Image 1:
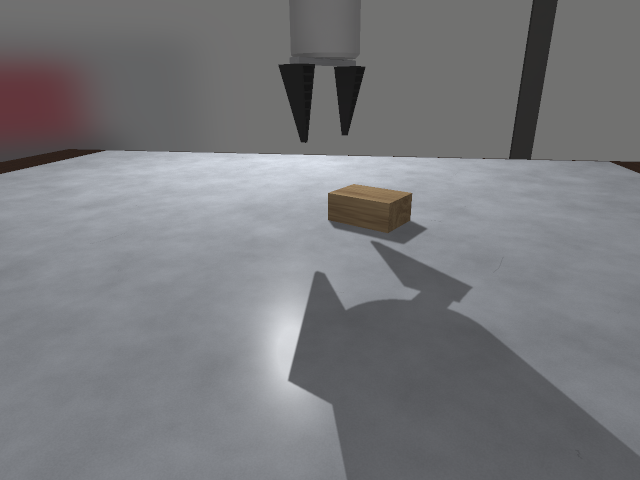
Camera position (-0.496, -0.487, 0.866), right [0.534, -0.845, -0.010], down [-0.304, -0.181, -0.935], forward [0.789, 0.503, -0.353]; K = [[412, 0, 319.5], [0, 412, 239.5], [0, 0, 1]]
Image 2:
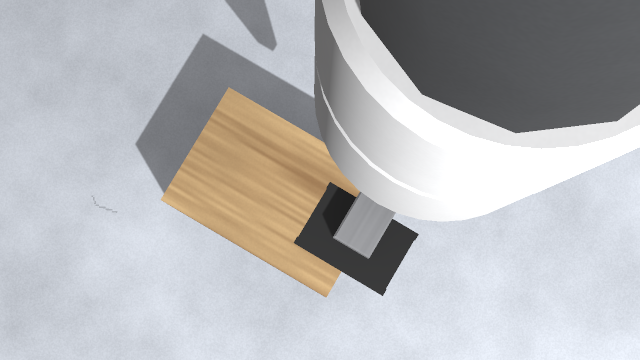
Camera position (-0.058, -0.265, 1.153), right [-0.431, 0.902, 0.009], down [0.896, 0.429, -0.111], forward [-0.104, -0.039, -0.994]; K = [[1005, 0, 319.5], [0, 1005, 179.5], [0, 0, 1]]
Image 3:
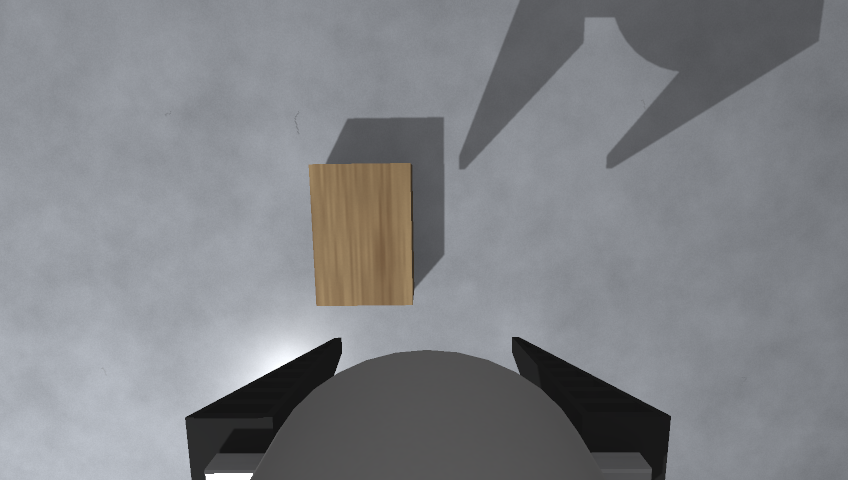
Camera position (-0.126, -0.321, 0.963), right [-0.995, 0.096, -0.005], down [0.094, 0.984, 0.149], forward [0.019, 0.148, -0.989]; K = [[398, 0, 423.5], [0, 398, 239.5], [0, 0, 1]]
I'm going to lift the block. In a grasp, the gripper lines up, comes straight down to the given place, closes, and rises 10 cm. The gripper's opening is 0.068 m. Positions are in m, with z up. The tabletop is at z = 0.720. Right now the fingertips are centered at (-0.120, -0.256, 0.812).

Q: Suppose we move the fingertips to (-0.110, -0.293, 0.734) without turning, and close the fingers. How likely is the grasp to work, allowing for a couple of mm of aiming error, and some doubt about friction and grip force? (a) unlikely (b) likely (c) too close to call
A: a

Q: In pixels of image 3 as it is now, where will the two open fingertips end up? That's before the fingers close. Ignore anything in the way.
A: (344, 231) and (461, 230)

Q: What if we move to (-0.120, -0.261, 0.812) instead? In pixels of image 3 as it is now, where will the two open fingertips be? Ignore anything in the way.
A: (340, 333) and (511, 332)

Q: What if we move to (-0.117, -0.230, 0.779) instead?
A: (356, 369) and (495, 368)
